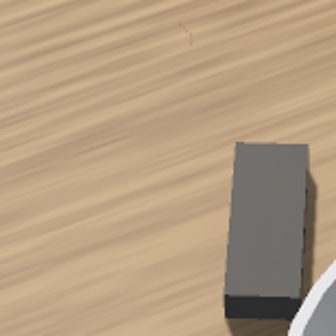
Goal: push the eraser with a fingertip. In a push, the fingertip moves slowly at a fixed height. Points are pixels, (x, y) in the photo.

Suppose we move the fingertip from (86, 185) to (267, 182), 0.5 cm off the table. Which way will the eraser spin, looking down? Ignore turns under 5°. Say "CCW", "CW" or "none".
CW
